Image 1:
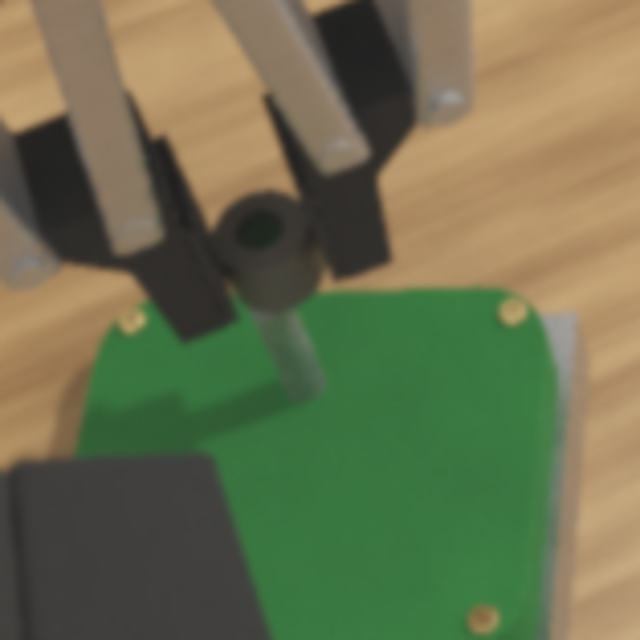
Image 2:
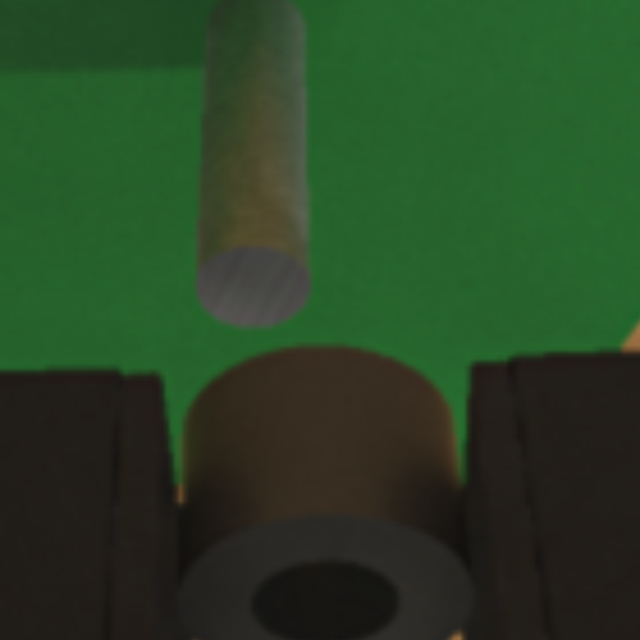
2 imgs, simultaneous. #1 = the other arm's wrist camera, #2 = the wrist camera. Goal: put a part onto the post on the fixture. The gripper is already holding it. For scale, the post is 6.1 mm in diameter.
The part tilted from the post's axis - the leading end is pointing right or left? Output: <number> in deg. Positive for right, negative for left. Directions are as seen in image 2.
0
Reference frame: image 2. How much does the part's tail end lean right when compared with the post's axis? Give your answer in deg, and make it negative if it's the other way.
0
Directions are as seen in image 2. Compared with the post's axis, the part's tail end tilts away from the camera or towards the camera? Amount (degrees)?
0 deg
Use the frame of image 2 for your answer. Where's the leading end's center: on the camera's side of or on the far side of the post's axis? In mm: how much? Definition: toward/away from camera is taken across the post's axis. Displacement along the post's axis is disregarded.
Far side, 2.4 mm
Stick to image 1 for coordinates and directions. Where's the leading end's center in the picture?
(278, 273)
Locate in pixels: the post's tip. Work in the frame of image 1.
(268, 301)
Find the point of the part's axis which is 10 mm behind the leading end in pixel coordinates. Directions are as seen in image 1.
(260, 232)
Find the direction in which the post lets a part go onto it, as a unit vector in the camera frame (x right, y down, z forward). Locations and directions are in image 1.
[0.29, 0.59, 0.76]
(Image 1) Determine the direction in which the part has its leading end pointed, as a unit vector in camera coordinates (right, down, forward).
[0.29, 0.59, 0.75]
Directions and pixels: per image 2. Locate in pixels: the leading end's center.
(318, 434)
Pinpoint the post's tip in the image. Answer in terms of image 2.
(252, 287)
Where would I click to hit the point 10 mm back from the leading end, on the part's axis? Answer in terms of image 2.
(325, 594)
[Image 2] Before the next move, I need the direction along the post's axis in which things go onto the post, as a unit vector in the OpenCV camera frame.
[-0.11, -0.66, 0.74]
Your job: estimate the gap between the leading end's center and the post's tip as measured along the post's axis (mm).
8.2 mm
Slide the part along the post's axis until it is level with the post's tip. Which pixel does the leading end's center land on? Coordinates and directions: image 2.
(314, 318)
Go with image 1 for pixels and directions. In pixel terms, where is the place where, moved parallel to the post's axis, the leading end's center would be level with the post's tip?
(293, 306)
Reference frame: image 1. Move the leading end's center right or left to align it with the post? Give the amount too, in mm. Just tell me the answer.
Left, 3.0 mm
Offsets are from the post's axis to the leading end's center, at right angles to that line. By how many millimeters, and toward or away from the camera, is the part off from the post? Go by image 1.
2.7 mm toward the camera.
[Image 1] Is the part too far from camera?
No
